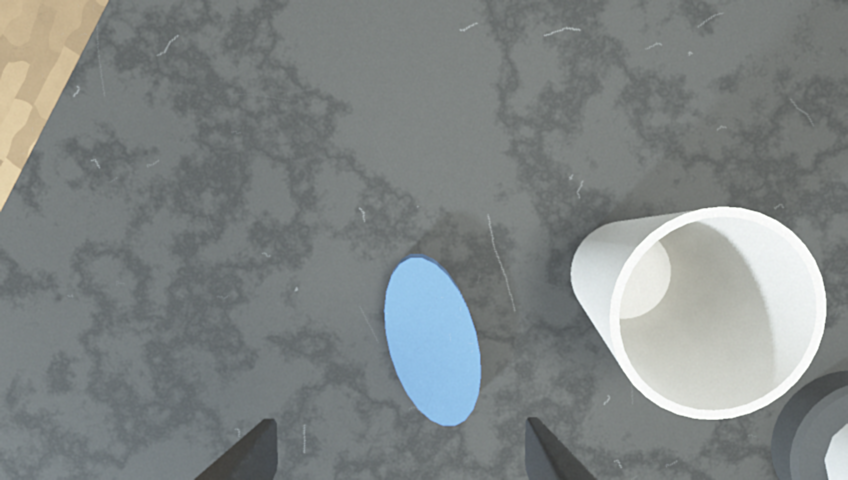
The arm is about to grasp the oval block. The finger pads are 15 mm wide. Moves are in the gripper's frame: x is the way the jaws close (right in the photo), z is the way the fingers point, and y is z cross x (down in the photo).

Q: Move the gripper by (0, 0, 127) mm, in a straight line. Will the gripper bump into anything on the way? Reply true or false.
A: false

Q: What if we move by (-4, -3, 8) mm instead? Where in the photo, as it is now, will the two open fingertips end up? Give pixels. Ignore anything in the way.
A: (272, 420) and (507, 419)

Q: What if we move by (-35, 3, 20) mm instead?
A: (181, 420) and (399, 419)

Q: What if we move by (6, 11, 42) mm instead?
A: (325, 417) and (517, 416)

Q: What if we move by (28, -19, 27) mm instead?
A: (385, 347) and (597, 346)

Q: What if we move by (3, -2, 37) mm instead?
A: (315, 386) and (514, 385)

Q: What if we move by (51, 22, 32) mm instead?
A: (454, 459) and (656, 458)

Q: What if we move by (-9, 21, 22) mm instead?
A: (269, 473) and (483, 472)
